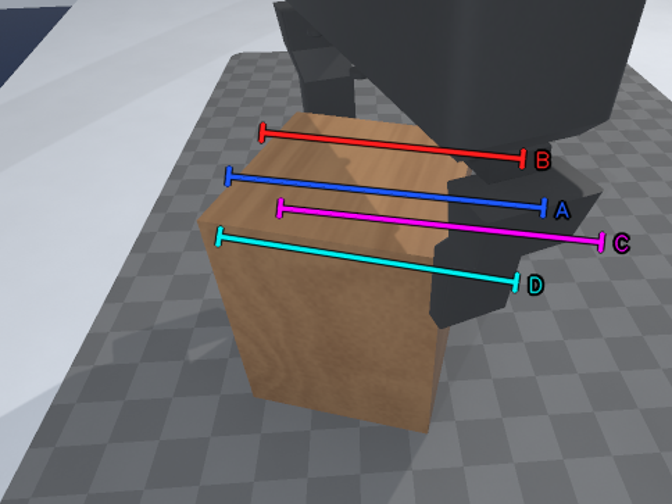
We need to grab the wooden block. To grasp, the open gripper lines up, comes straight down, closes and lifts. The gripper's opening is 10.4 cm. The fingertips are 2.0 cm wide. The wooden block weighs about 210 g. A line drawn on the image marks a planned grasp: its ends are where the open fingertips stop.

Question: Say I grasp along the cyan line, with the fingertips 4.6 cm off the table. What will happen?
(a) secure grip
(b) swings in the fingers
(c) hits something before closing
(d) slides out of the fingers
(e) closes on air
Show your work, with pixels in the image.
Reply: Open fingertips: [219, 236] and [516, 282]
Way in: clear.
The fingers overlap it by 3.3 cm from their tips.
Width at the pads: 6.4 cm
Once gripped, the pads press on it head-on.
Weight: about 210 g
Center of mass: [361, 269], 0.3 cm horizontally from the middle of where it's gripped
The pads can hold that.
Answer: a
